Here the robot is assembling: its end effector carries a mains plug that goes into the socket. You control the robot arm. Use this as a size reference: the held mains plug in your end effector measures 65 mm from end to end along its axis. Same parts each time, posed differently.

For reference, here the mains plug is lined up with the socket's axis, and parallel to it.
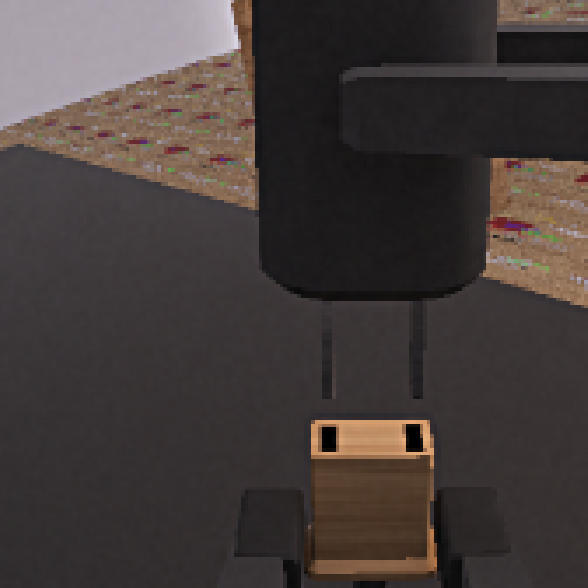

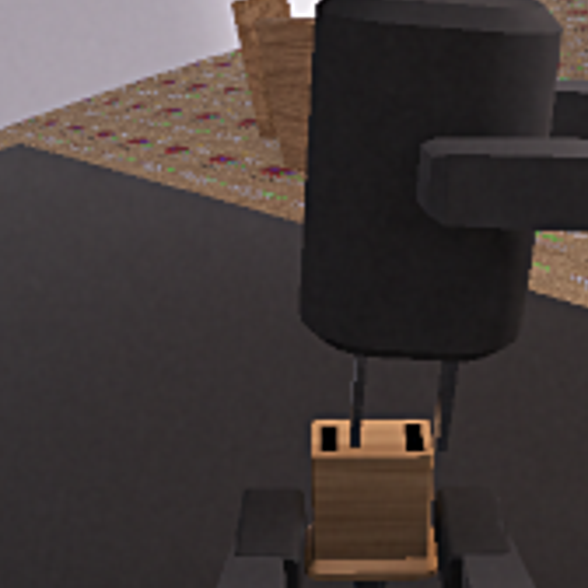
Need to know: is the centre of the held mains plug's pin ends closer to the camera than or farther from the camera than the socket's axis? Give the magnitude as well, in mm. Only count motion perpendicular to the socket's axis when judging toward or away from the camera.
Closer, 1.3 mm

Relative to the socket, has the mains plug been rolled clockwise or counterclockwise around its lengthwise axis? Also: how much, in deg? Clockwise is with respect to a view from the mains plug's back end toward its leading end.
Clockwise, 1°

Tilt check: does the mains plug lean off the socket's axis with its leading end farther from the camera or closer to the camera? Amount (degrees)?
0°

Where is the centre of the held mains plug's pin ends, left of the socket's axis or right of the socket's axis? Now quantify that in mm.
Right, 3.8 mm
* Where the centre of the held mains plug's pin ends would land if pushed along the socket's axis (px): (397, 442)

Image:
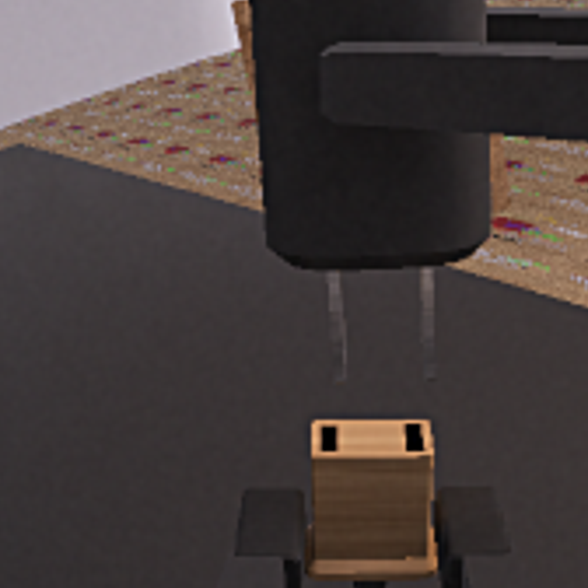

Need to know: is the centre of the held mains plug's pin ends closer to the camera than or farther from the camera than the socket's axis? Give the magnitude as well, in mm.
Closer, 0.9 mm

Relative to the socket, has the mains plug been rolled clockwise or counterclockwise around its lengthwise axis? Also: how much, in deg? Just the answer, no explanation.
Clockwise, 2°

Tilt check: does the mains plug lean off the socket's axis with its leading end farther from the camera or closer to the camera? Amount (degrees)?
Closer, 7°

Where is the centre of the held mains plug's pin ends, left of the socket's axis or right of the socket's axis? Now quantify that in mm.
Right, 1.8 mm
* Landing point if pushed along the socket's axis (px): (383, 441)

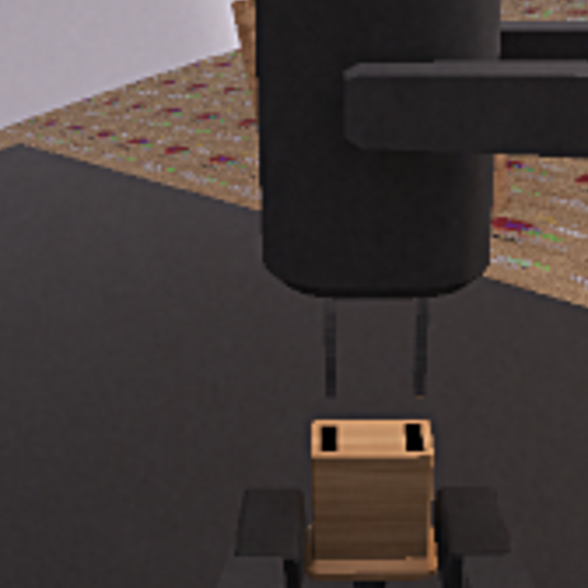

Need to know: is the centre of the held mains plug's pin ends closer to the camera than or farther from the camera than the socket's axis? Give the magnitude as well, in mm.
0.0 mm

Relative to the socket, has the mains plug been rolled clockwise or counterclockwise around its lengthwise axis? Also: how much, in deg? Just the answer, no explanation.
0°

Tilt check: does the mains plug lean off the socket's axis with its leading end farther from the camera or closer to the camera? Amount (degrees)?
0°

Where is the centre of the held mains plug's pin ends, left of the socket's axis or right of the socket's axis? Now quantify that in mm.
Right, 0.4 mm
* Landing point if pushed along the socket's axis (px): (374, 437)

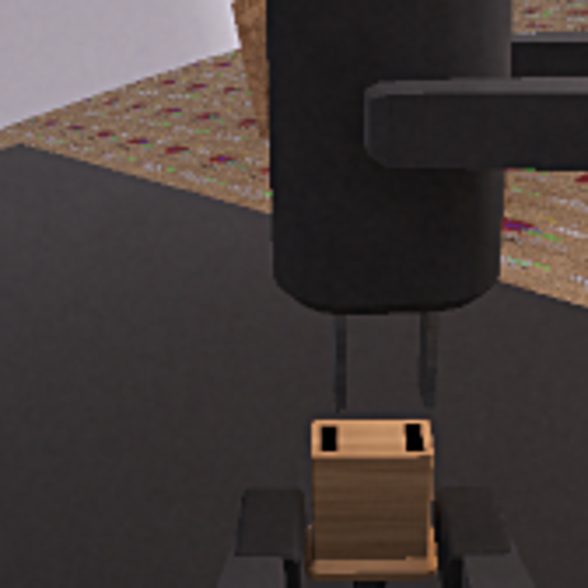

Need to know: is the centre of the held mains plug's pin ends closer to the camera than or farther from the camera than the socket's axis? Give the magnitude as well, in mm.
Closer, 0.1 mm

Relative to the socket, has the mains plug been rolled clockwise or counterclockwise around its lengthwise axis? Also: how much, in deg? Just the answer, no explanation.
Counterclockwise, 5°

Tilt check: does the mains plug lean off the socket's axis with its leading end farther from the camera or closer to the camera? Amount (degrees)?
0°

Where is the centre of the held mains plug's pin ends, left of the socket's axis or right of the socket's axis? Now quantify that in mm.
Right, 1.7 mm
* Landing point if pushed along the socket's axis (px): (382, 438)
